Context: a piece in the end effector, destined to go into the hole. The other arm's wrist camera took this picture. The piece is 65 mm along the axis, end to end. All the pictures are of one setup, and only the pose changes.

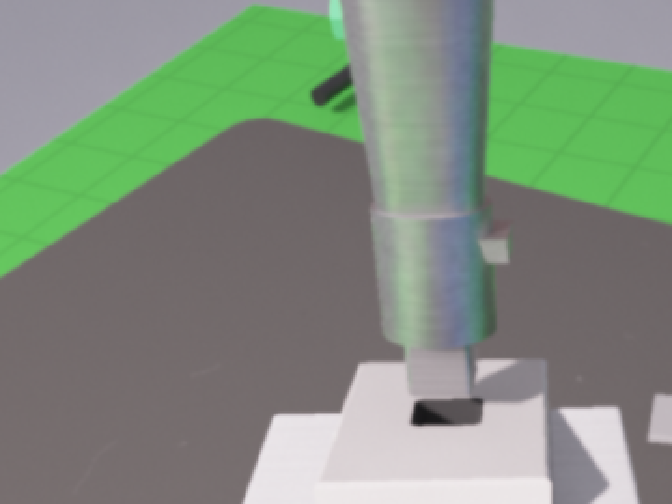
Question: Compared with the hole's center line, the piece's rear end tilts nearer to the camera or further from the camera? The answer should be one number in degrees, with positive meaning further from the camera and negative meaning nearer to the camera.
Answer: -2

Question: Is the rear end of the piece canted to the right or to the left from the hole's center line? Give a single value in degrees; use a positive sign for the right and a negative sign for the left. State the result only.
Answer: 0

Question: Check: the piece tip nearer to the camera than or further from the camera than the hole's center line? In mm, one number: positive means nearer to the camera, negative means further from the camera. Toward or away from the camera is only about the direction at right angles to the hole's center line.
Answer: 1.9

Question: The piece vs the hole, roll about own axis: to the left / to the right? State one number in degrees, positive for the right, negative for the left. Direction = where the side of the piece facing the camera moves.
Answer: -4

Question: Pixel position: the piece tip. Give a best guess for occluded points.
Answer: (443, 384)

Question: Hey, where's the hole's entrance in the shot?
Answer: (447, 411)

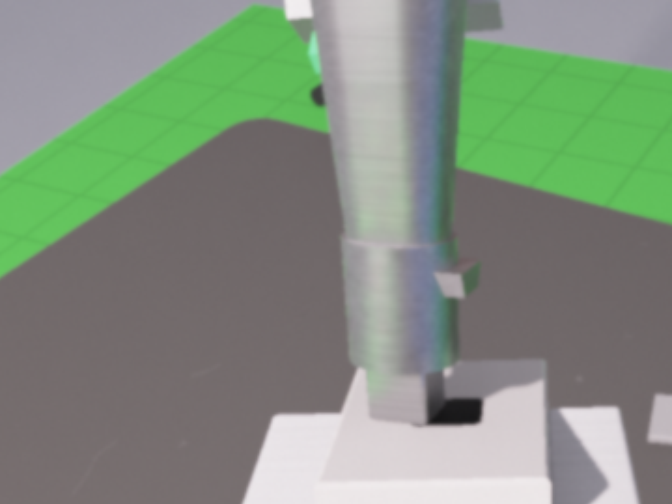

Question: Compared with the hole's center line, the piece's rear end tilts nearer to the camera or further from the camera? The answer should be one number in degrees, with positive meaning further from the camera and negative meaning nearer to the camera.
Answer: 1

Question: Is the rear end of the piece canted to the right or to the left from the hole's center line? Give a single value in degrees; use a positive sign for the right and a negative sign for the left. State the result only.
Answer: 2

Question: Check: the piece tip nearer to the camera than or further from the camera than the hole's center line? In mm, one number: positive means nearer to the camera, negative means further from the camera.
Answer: 0.1

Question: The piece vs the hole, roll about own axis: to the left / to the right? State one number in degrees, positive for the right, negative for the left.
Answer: -16

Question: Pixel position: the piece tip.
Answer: (407, 412)

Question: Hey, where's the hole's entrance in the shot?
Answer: (447, 411)

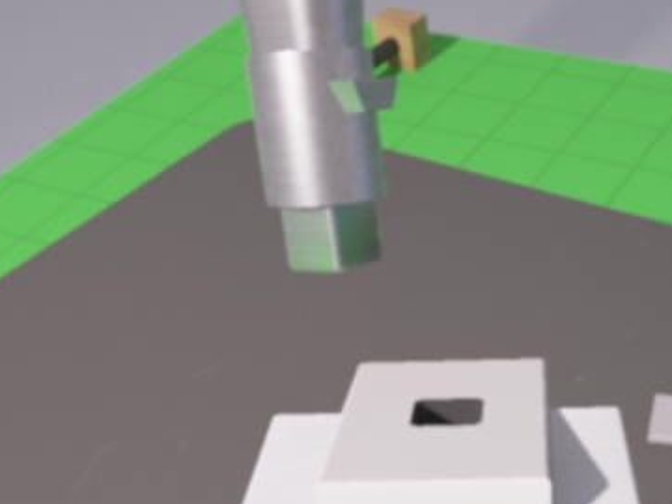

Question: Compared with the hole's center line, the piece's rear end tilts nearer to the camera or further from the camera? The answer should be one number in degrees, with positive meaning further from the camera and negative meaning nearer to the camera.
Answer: 7

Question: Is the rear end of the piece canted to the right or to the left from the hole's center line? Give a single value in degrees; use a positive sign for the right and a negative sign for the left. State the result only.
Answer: -1

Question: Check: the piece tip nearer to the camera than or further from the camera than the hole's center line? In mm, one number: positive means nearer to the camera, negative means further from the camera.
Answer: 4.3

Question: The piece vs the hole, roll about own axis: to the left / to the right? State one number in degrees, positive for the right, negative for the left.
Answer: -32

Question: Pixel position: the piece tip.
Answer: (335, 265)

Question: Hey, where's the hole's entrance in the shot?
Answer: (447, 411)

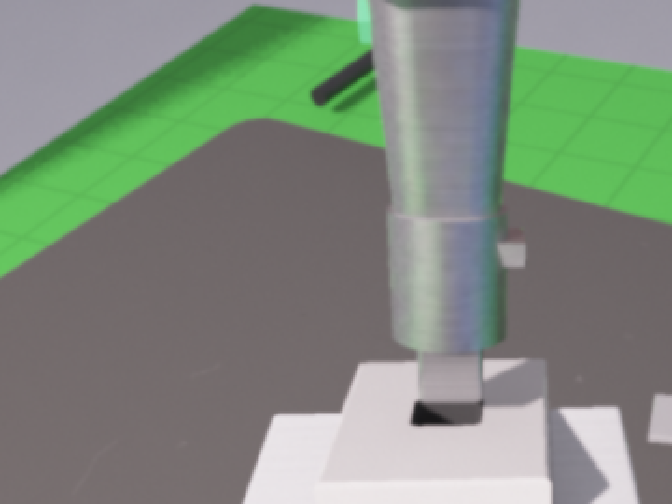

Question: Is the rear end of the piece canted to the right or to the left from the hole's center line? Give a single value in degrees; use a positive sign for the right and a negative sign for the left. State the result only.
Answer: 2

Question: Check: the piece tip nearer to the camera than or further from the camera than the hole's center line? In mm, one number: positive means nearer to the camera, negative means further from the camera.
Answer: 2.2

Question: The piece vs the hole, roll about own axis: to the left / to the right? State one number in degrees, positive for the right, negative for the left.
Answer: 4

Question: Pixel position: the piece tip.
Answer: (451, 390)

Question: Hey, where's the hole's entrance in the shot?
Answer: (447, 411)

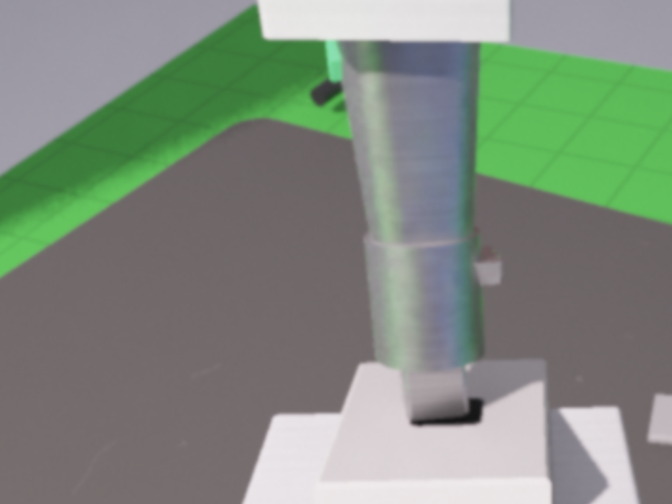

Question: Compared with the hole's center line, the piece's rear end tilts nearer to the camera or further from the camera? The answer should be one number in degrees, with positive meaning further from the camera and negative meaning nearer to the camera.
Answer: 0

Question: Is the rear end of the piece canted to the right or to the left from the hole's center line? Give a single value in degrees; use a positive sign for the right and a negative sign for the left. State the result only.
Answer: 0

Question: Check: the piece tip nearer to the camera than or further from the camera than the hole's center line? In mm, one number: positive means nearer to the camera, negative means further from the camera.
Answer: -1.4

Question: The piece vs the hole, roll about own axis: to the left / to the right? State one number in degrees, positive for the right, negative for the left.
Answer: 11

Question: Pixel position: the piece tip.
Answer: (434, 407)

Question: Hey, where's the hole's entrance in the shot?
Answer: (447, 411)

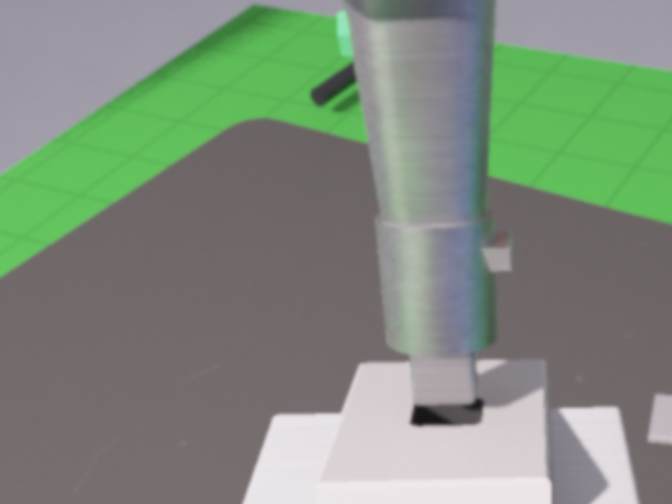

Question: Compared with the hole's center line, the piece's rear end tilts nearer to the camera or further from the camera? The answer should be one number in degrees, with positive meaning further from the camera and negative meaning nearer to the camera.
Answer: 0

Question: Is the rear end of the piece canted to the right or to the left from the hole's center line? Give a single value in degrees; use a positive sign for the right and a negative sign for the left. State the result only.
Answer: 0

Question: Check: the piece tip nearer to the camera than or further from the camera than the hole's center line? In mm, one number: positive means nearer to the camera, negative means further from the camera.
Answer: 0.0

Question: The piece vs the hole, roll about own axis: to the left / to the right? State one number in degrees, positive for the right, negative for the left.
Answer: 0

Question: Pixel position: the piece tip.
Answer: (446, 393)

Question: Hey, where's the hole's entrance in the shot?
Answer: (447, 411)

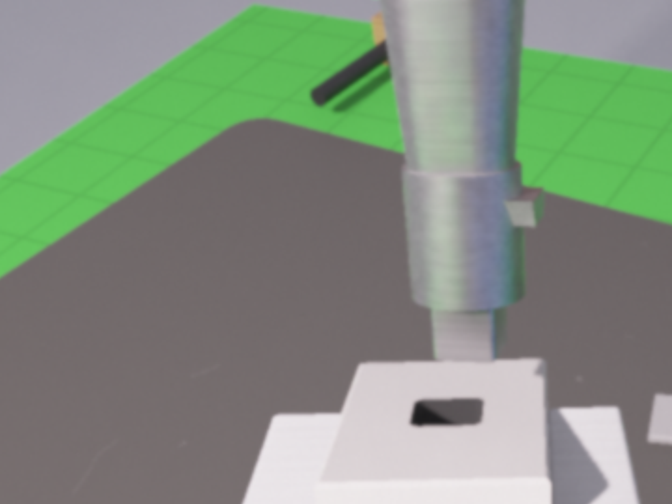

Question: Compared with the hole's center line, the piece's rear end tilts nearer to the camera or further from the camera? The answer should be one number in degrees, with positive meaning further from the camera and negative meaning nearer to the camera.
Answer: 0

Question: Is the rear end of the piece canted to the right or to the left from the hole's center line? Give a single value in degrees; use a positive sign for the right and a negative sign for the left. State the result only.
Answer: 0

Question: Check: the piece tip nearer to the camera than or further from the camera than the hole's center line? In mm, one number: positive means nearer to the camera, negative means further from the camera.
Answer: 0.5

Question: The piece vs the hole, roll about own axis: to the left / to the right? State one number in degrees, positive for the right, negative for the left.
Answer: -11

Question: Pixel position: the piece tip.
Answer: (471, 351)

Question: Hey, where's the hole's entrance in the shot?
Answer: (447, 411)

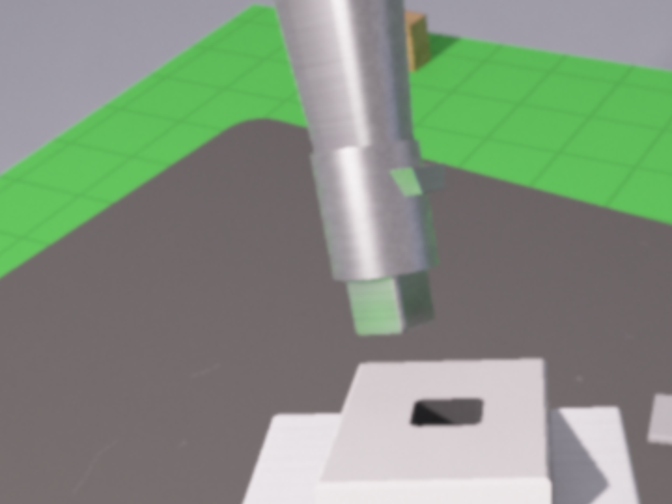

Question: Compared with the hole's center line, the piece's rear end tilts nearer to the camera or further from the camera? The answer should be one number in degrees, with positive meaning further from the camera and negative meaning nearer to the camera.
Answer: 10

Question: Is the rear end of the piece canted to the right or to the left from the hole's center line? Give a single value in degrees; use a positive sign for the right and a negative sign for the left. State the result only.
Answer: -5

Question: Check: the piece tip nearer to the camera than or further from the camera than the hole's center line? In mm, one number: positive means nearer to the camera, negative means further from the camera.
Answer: -7.2

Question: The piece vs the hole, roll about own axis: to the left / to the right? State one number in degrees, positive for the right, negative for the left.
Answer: -27

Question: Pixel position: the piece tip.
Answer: (396, 327)

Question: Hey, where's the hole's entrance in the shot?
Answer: (447, 411)
